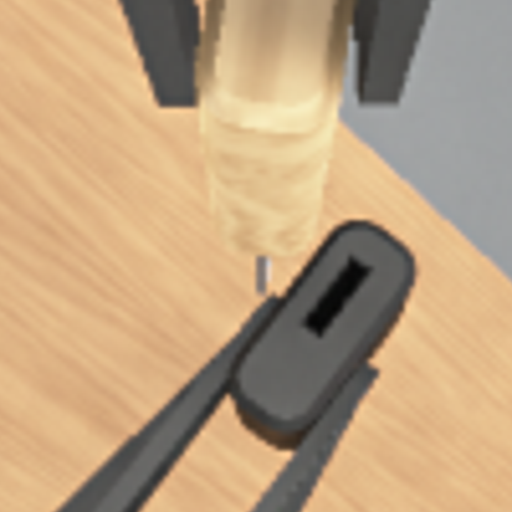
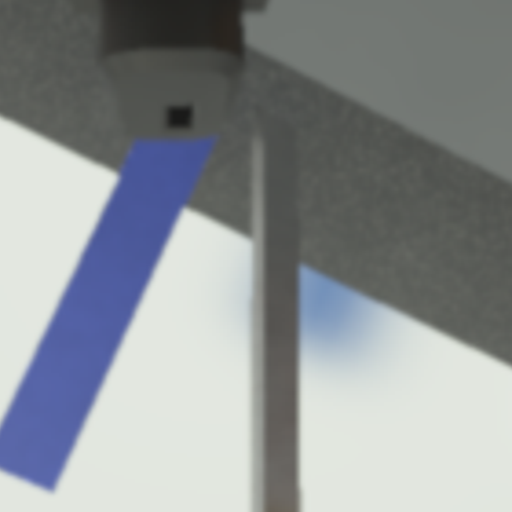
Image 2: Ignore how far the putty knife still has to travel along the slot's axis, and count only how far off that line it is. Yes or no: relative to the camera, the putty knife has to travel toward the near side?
No
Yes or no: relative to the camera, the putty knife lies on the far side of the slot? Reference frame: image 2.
No
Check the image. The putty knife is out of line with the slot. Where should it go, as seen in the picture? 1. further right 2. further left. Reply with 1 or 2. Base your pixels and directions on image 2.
2
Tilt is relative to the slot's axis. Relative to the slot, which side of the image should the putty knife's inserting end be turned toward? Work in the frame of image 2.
Left
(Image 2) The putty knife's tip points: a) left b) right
b
